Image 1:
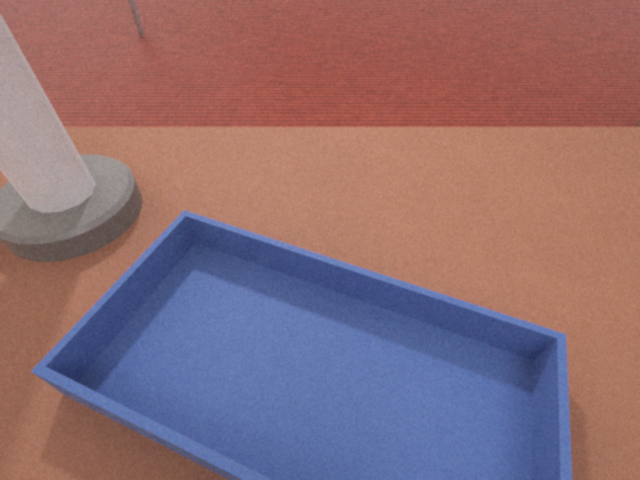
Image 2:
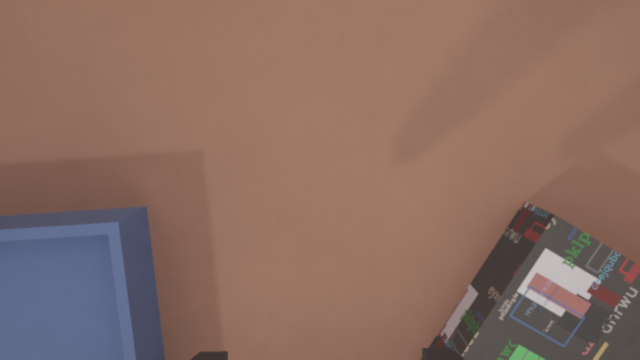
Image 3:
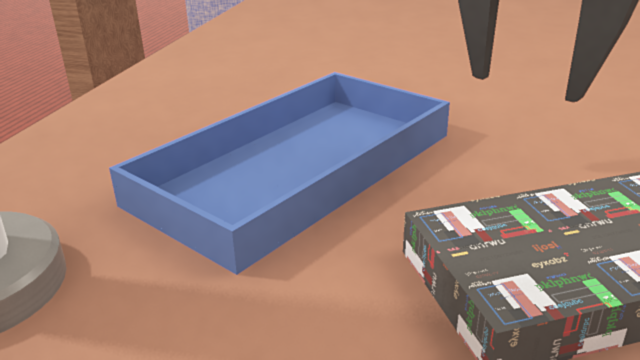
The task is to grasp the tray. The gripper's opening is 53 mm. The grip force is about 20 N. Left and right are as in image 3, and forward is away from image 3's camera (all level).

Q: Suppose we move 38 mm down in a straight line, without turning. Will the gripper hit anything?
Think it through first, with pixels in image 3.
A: Path of the gripper's tip: (524, 88) to (516, 145)
Height above the table: 64 mm to 26 mm
Nothing is in the way.
Answer: No
